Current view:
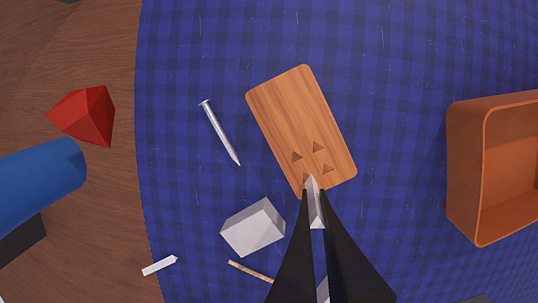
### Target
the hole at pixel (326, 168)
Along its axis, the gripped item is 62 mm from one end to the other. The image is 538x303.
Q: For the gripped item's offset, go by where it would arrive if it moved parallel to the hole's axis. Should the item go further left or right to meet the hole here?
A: right
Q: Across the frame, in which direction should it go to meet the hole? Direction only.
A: right
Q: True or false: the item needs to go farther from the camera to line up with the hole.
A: False
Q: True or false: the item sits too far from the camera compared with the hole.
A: True
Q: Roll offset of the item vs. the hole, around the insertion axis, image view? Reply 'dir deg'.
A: cw 26
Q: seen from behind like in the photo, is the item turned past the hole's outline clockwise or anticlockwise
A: clockwise
